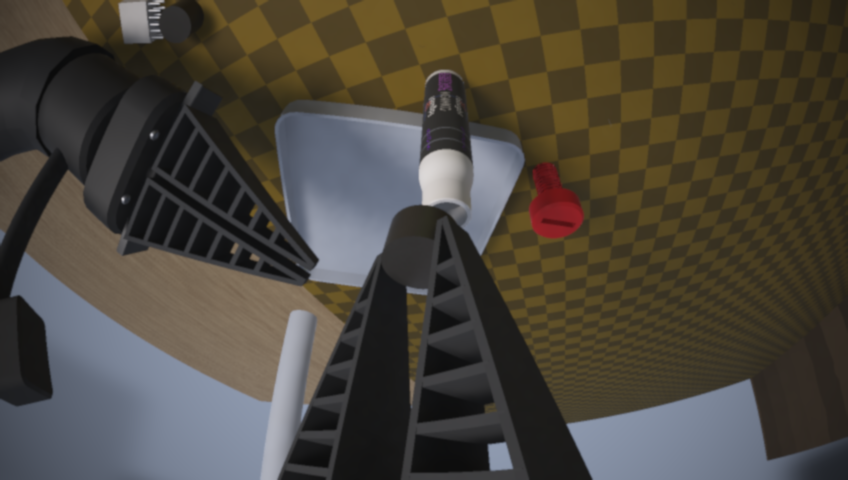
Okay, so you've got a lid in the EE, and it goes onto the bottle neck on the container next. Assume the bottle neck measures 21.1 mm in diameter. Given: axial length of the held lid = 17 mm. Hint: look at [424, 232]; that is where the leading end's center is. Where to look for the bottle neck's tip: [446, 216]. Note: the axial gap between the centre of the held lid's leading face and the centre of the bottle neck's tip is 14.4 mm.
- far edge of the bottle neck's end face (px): [445, 232]
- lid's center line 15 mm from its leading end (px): [419, 260]
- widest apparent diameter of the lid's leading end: 70 px
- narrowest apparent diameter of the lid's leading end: 51 px
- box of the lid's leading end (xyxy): [390, 204, 459, 256]
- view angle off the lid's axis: 42.2°
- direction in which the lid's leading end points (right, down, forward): [0.13, -0.68, 0.73]
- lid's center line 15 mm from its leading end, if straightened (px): [423, 264]
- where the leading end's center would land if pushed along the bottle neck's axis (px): [426, 204]
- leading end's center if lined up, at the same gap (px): [446, 243]
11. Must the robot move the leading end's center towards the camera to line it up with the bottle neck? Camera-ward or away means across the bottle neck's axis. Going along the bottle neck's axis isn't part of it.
no
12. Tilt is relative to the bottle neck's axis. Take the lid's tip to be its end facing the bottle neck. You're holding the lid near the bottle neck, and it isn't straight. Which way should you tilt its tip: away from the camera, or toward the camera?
toward
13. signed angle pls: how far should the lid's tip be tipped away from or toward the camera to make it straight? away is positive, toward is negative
-8.5°
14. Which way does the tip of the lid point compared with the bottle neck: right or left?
Right
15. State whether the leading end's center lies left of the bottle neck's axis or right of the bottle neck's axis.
left
